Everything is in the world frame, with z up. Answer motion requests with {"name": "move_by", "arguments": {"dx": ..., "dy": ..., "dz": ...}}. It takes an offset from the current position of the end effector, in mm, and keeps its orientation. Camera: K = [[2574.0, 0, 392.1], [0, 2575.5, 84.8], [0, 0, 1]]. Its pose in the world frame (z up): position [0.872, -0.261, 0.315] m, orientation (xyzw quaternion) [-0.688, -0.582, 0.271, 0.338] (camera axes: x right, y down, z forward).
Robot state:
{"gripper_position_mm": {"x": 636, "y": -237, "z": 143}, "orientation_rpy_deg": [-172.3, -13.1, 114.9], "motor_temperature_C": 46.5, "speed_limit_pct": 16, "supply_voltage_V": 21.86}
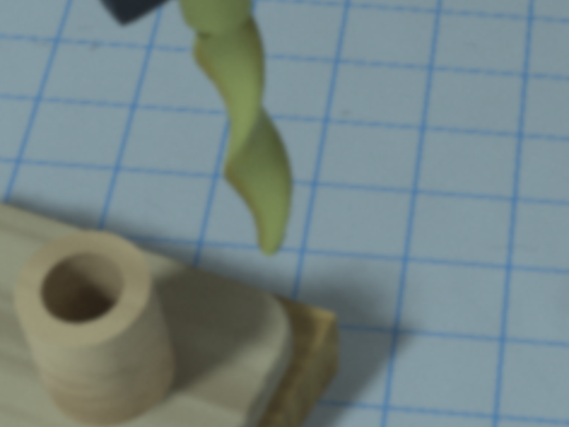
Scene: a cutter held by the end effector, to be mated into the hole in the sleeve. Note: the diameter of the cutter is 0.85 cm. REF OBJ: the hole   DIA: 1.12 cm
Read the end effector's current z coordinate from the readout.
143

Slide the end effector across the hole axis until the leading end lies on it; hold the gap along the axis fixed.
{"name": "move_by", "arguments": {"dx": -6, "dy": -26, "dz": -3}}

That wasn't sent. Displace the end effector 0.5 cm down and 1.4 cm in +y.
{"name": "move_by", "arguments": {"dx": 0, "dy": 14, "dz": -5}}
